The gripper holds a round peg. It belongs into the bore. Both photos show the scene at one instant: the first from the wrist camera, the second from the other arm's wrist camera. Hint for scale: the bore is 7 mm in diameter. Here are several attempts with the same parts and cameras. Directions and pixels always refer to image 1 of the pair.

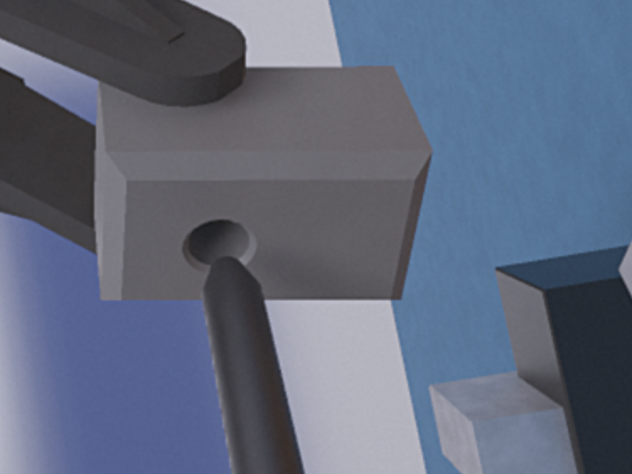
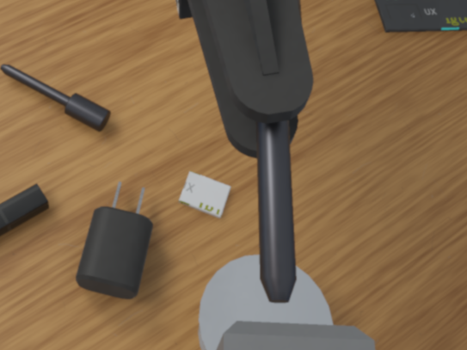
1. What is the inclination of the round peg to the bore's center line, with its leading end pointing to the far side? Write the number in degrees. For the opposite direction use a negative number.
0.0
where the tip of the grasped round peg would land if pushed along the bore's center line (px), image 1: (220,236)

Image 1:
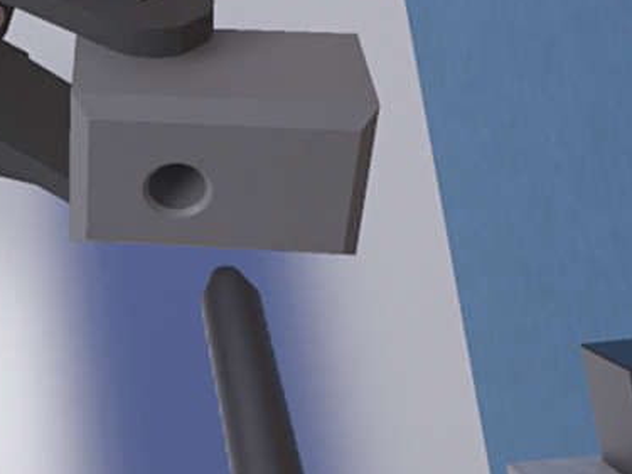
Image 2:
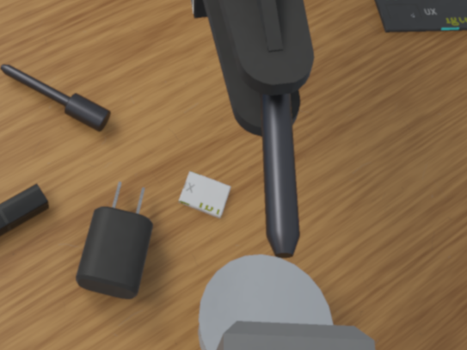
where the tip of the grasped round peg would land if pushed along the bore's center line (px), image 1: (217,194)

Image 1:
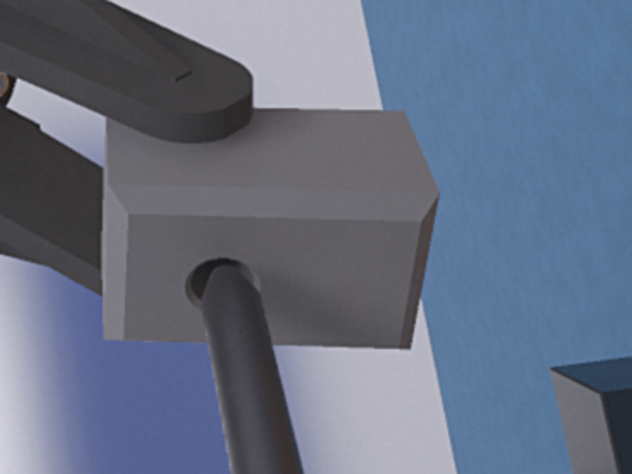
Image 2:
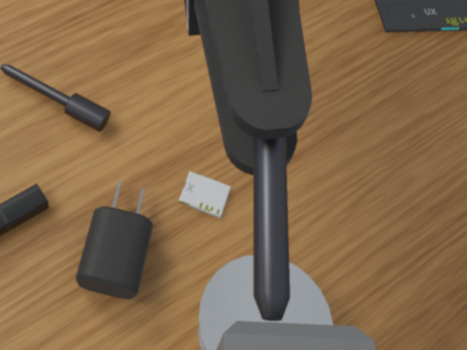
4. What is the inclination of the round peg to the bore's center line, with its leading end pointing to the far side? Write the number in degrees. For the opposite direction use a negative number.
-1.8
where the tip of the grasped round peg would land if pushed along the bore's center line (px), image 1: (223,266)
